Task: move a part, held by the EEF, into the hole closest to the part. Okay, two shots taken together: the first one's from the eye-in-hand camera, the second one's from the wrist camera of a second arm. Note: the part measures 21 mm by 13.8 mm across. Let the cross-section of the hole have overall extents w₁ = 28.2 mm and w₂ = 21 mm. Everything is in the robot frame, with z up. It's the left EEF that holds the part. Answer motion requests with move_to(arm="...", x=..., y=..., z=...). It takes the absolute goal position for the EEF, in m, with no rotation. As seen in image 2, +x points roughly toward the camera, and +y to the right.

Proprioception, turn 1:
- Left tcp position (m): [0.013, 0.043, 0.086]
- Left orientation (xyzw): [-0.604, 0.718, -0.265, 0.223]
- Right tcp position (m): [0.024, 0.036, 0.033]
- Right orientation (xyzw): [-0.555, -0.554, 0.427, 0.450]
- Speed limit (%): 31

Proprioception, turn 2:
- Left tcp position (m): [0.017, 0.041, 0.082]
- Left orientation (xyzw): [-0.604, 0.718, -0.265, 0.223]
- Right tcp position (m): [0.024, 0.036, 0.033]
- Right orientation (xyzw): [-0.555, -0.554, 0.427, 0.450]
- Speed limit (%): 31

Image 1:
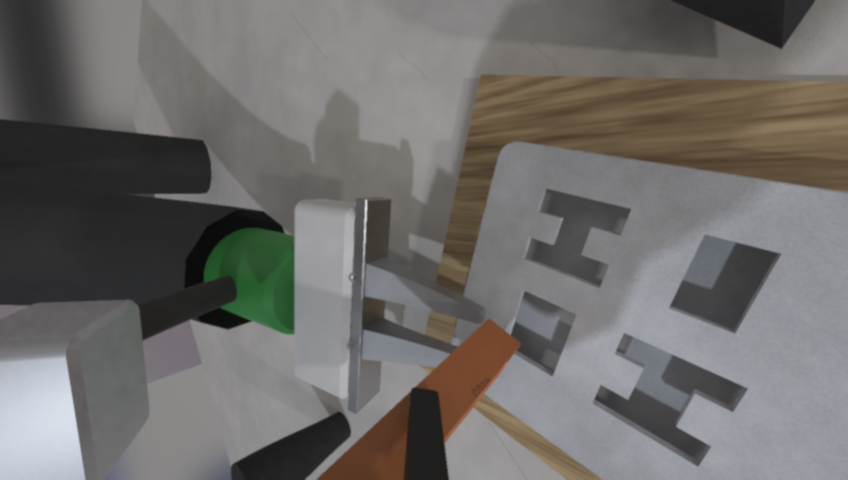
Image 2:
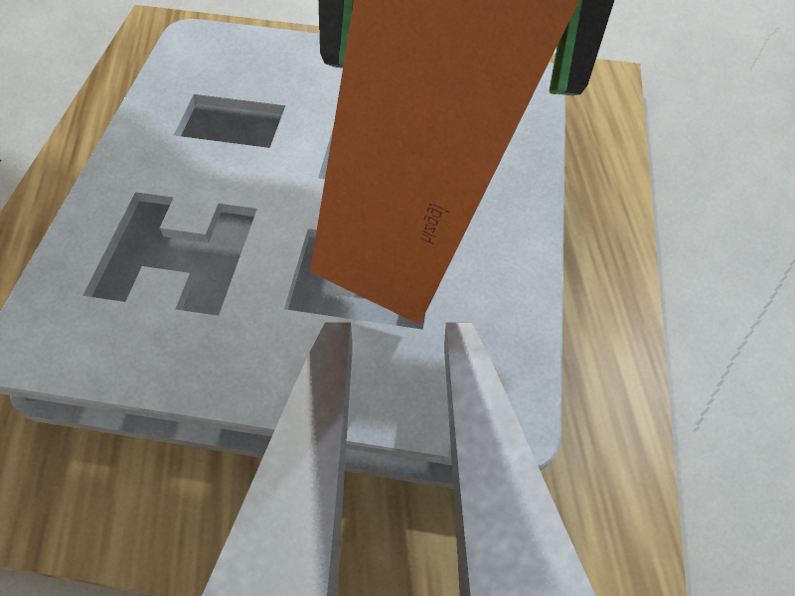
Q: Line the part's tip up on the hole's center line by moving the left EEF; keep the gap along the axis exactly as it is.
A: move_to(arm="left", x=0.007, y=0.038, z=0.082)
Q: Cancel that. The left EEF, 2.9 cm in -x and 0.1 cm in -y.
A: move_to(arm="left", x=-0.012, y=0.040, z=0.082)
